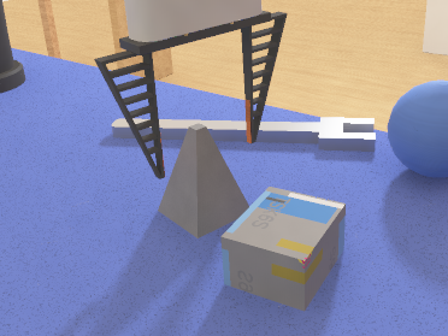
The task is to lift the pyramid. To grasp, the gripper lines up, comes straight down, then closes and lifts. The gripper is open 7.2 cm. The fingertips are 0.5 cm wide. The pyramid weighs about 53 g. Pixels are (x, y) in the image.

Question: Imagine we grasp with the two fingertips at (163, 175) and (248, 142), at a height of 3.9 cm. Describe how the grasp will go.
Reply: It's held firmly, and lifts cleanly.
